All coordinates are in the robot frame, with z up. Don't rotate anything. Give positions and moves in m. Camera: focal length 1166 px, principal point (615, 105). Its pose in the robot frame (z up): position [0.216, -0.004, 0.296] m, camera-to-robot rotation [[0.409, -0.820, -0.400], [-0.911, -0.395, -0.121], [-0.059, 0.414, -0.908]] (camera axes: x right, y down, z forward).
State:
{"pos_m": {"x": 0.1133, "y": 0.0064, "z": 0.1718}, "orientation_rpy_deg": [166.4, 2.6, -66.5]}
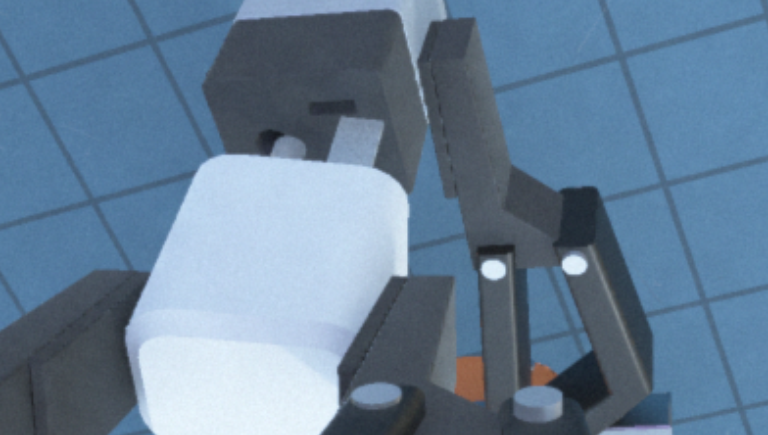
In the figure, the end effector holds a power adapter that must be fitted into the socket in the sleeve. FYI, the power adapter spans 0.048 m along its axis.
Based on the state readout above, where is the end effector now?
{"x": 0.1133, "y": 0.0064, "z": 0.1718}

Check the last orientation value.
[166.4, 2.6, -66.5]
